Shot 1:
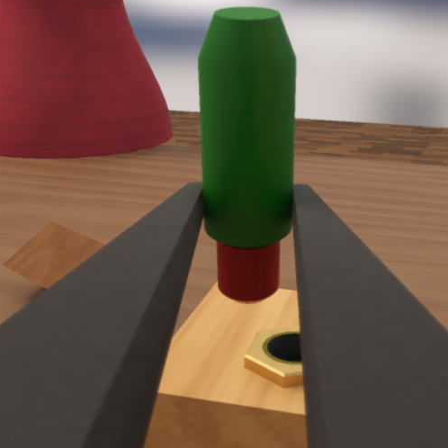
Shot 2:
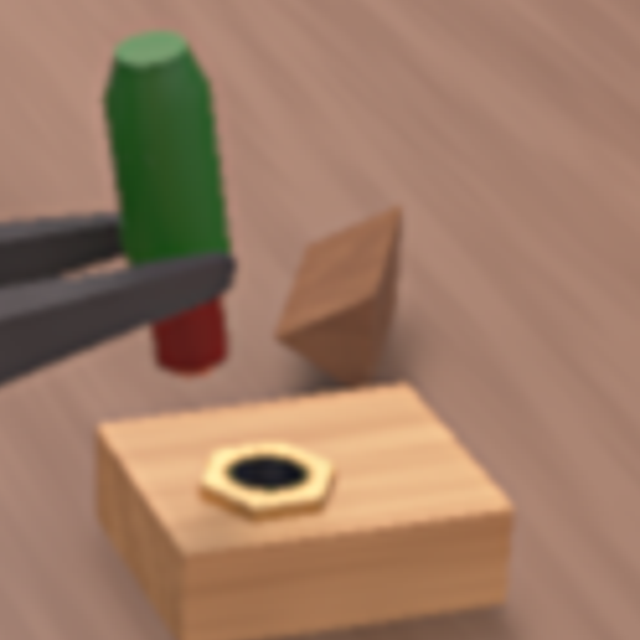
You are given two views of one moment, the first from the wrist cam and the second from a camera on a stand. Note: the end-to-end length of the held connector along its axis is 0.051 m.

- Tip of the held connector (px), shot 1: [248, 291]
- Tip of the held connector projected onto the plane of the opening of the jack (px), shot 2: [190, 459]

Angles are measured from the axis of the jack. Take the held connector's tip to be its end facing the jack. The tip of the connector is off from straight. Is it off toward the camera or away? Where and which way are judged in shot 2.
away

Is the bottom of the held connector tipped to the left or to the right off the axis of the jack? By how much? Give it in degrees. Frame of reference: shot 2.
Right, 8°

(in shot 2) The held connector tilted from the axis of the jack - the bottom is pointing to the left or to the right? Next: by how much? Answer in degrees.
Right, 8°

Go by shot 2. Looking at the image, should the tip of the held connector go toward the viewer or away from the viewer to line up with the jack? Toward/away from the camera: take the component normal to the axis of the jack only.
Toward

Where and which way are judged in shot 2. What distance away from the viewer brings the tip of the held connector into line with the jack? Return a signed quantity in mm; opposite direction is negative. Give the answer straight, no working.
-3.6
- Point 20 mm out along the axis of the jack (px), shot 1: [298, 255]
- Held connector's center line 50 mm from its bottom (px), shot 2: [151, 52]
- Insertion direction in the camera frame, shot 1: [-0.03, 0.96, 0.28]
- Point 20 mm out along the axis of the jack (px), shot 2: [273, 350]
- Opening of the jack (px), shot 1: [295, 347]
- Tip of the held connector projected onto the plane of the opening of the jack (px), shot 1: [247, 366]
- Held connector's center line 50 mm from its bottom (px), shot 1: [247, 18]
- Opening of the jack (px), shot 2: [268, 473]
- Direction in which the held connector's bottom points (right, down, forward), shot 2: [0.15, 0.80, 0.58]
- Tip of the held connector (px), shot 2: [193, 364]

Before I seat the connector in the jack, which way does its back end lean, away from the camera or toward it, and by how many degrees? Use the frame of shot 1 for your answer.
Toward the camera, by 9 degrees.

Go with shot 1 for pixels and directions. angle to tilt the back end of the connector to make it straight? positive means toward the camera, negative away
-9°
